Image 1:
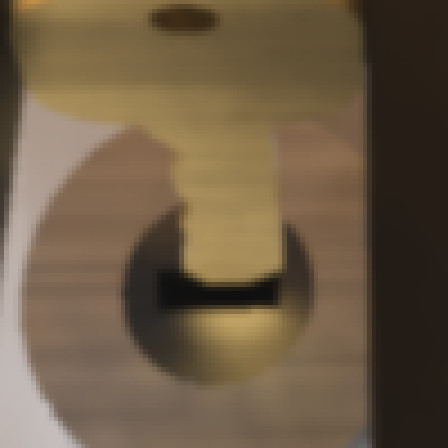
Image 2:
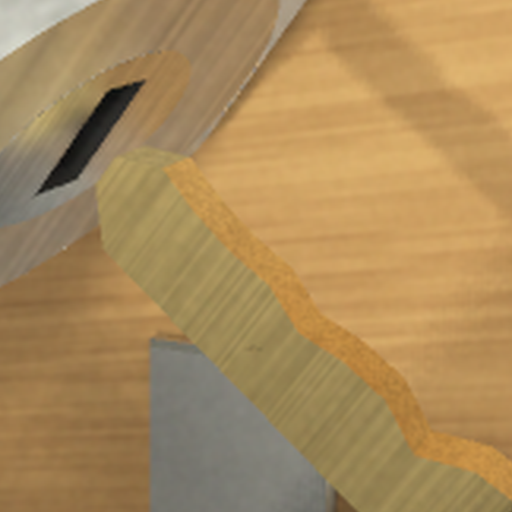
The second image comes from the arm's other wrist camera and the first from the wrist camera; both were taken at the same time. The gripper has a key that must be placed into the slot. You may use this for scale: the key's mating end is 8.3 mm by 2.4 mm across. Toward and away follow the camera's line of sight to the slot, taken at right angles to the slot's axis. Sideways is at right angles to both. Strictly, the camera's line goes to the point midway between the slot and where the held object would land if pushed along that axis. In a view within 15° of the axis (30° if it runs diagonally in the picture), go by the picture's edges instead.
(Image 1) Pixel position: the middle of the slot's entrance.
[218, 289]

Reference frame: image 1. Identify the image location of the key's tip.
[227, 266]

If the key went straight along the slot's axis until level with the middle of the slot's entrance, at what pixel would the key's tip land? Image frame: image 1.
[229, 276]

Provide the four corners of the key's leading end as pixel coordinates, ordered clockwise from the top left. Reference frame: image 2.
[115, 156], [145, 145], [125, 172], [95, 184]

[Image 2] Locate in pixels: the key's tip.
[120, 164]

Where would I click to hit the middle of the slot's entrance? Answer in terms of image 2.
[91, 136]

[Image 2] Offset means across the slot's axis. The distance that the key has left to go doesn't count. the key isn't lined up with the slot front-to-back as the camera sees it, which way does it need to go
forward, toward the camera

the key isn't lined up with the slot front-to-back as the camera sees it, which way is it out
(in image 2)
back, away from the camera

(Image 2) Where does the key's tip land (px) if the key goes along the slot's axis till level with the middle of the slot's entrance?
[97, 141]

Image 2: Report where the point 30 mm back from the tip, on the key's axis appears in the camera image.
[454, 501]

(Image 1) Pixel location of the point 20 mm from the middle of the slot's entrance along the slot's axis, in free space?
[199, 197]

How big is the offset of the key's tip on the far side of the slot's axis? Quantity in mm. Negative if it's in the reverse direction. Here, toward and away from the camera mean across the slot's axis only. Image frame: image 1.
1

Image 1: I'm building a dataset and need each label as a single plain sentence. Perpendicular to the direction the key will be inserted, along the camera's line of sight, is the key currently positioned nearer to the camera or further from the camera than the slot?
It is positioned further from the camera.
